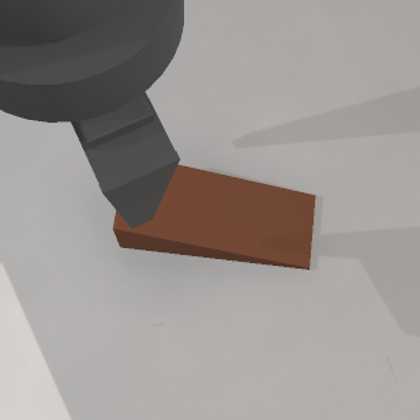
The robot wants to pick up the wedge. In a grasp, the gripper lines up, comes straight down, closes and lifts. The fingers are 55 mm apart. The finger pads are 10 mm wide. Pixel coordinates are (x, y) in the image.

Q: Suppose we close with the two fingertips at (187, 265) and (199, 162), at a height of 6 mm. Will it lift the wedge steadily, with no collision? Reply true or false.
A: true
